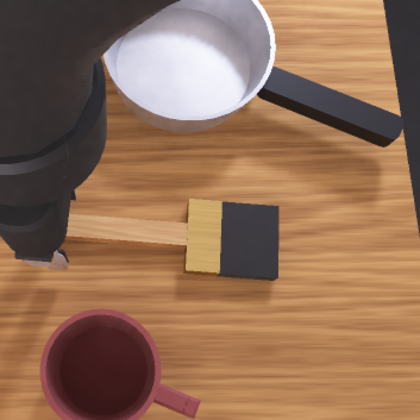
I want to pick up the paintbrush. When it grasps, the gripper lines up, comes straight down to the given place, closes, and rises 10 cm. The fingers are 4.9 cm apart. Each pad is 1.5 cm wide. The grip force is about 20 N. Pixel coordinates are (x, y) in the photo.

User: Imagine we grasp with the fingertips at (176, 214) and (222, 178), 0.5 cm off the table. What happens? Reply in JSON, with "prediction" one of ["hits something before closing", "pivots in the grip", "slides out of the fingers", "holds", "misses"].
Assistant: {"prediction": "hits something before closing"}
